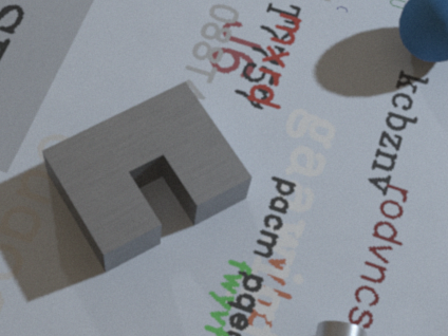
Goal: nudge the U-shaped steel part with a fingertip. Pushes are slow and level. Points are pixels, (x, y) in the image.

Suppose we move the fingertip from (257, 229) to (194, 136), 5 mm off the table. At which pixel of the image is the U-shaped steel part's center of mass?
(144, 171)

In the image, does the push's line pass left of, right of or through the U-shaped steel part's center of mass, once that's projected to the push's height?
Right of it

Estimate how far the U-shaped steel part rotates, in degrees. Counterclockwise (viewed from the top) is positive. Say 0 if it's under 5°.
42
